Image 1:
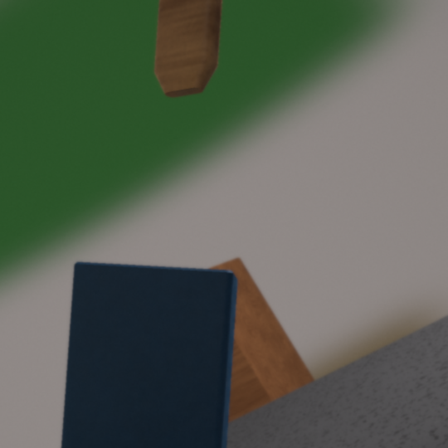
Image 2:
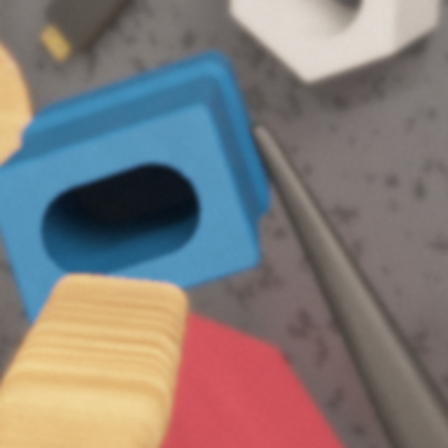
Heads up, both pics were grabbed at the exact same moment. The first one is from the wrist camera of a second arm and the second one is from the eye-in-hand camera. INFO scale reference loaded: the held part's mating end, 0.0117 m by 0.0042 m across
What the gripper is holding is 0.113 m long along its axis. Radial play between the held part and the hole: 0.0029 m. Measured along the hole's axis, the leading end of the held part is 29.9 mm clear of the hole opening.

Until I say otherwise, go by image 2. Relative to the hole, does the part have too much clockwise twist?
Yes.
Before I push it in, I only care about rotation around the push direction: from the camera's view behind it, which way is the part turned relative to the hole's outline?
Clockwise
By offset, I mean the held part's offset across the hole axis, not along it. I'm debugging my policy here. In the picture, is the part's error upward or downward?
Downward
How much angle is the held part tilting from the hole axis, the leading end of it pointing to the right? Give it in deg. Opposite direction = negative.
0.0
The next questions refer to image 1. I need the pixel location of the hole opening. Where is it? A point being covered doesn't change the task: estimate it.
[160, 270]
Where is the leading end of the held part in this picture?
[183, 92]
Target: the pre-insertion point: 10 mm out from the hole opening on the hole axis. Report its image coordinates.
[164, 212]
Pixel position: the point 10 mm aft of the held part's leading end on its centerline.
[187, 33]
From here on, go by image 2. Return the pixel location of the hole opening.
[120, 220]
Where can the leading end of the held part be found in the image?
[123, 293]
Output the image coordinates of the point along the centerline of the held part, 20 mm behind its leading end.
[102, 351]
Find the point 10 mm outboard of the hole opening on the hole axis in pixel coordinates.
[112, 238]
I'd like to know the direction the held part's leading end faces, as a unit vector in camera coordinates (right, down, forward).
[0.11, 0.02, 0.99]
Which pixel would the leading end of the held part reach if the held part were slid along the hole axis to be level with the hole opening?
[145, 231]
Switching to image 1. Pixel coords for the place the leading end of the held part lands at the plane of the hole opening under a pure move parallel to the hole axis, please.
[171, 270]
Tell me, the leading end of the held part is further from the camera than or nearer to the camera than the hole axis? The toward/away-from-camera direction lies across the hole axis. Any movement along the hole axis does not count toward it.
nearer
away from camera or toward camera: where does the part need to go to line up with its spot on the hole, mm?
away from camera, 2.3 mm
